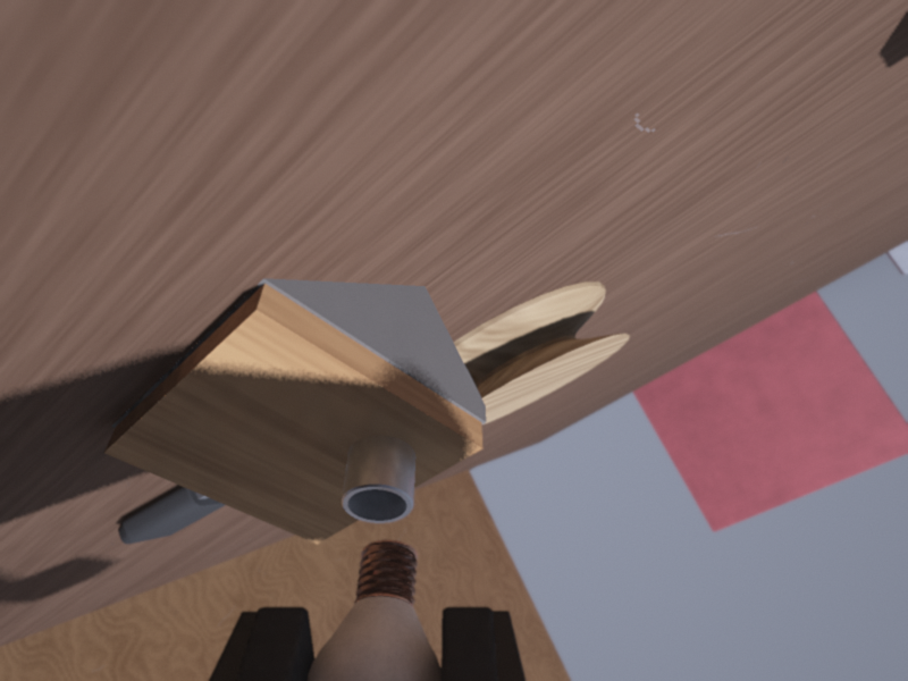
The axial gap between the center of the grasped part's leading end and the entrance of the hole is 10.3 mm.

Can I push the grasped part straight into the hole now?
Not yet. Move the grasped part 3.5 mm left and 1.0 mm toward the camera. Then guide it straight in.
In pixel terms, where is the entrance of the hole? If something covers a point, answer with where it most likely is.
(377, 505)
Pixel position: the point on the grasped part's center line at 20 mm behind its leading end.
(379, 653)
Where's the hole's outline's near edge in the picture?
(378, 489)
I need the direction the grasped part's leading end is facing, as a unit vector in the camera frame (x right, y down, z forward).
[0.02, -0.69, 0.73]
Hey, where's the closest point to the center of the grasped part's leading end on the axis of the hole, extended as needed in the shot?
(373, 549)
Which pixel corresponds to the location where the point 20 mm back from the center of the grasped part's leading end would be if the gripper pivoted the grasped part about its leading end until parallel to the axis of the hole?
(382, 654)
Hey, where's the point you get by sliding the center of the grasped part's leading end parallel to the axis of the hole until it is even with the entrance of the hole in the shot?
(393, 508)
